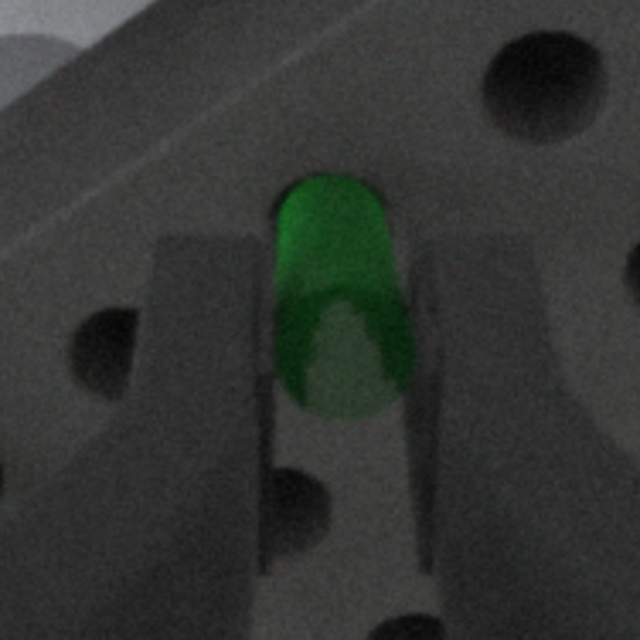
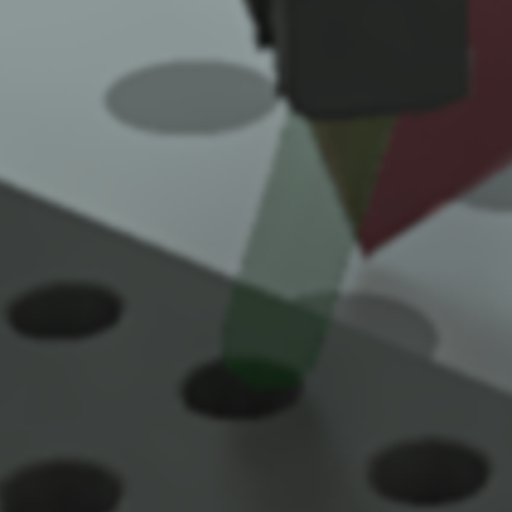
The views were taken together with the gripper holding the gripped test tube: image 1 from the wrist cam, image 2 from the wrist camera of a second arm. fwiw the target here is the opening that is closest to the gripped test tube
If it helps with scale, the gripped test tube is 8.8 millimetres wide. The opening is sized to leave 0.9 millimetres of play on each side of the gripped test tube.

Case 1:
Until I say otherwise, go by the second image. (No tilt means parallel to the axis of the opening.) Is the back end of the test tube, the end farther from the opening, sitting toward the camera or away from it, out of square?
Away from it
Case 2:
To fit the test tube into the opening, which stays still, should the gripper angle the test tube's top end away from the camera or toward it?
Angle the top end 3 degrees toward the camera.
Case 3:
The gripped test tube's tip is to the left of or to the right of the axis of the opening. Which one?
Right
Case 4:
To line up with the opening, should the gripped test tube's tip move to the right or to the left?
Left
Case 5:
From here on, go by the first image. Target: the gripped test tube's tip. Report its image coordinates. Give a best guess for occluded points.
(330, 216)
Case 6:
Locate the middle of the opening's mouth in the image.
(329, 230)
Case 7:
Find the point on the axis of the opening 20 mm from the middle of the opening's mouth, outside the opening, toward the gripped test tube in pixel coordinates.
(334, 364)
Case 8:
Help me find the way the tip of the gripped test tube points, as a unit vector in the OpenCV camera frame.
[0.00, -0.14, 0.99]
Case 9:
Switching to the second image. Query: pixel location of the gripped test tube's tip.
(257, 381)
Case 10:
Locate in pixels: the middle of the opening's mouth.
(240, 387)
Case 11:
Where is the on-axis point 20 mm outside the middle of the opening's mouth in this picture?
(227, 191)
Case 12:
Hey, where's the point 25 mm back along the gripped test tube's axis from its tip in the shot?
(333, 137)
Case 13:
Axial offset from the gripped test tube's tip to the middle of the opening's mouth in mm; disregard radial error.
0 mm
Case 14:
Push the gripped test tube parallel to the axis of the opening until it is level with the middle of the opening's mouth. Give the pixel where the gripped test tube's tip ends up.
(258, 385)
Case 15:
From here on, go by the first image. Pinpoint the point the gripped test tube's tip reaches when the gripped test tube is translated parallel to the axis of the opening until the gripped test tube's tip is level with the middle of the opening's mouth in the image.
(330, 214)
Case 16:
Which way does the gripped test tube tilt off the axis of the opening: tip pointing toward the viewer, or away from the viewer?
Away
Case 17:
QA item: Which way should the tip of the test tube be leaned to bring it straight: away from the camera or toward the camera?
The tip should be leaned 18° toward the camera.
